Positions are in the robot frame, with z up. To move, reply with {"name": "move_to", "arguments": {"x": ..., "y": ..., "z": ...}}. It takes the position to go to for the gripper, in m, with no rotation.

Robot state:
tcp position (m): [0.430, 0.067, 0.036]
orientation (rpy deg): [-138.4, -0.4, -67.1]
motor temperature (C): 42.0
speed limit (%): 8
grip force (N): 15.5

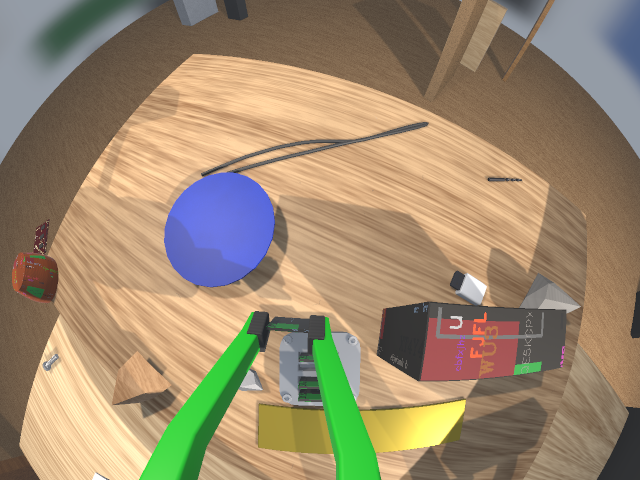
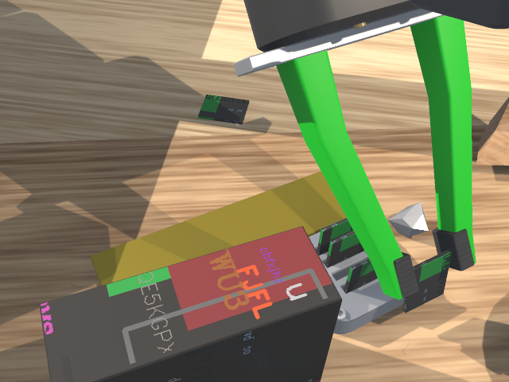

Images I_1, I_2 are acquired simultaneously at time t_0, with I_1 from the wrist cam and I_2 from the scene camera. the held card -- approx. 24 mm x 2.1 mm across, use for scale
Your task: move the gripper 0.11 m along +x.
{"name": "move_to", "arguments": {"x": 0.540, "y": 0.067, "z": 0.036}}

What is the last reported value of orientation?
[-138.4, -0.4, -67.1]

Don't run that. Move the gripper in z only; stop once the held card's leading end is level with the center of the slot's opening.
{"name": "move_to", "arguments": {"x": 0.430, "y": 0.067, "z": 0.035}}
